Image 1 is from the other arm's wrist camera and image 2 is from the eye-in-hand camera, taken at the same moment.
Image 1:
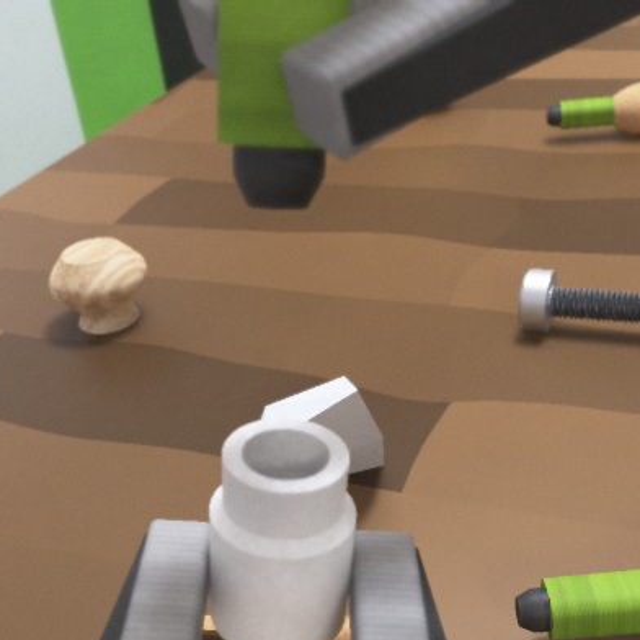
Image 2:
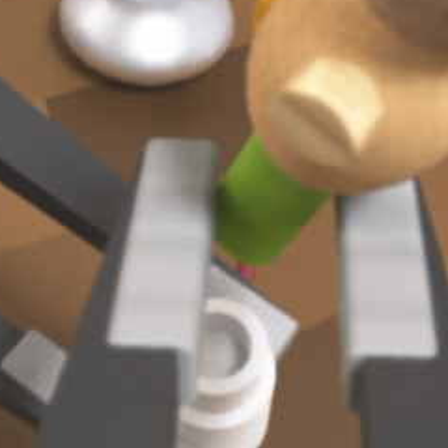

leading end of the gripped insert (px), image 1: [277, 206]
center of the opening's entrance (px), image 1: [285, 453]
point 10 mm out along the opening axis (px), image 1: [289, 379]
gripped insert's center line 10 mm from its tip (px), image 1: [281, 99]
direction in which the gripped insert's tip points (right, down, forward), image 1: [-0.04, 0.94, 0.35]
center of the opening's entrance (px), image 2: [216, 345]
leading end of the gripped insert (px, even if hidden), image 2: [241, 232]
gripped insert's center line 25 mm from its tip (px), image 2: [308, 145]
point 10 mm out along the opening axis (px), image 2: [218, 312]
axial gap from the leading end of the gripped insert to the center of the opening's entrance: 29 mm
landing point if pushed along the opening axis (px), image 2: [232, 338]
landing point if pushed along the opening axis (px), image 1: [268, 446]
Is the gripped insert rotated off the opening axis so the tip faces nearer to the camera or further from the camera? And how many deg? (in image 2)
8 degrees further
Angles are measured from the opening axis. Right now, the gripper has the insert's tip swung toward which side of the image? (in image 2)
Left
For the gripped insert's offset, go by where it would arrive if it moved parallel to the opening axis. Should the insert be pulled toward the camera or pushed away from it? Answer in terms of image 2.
pulled
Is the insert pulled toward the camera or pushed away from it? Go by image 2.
pushed
